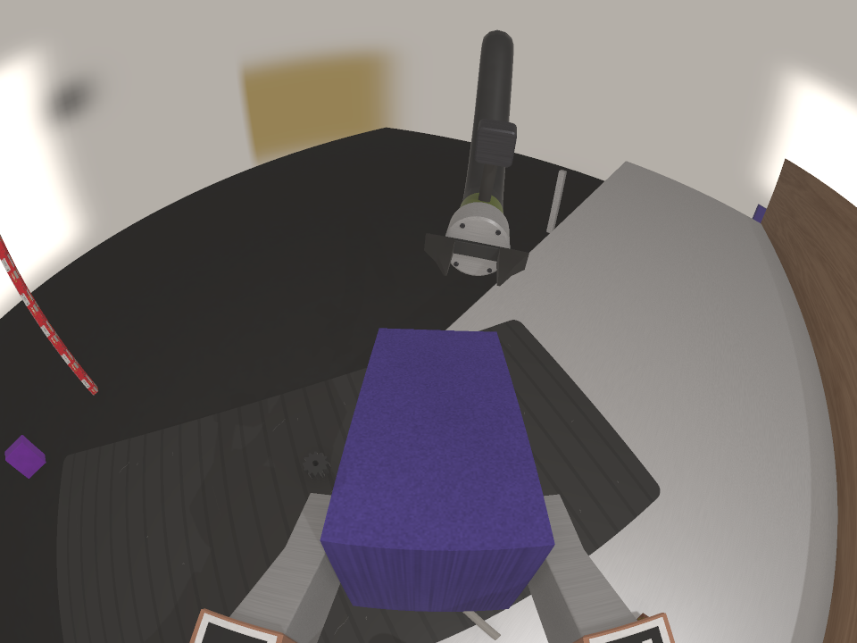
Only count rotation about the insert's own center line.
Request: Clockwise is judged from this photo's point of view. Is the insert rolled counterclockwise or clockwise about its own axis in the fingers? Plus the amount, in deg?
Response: Clockwise, 2.0 degrees
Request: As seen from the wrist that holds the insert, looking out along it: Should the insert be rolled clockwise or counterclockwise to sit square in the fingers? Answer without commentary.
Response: Counterclockwise
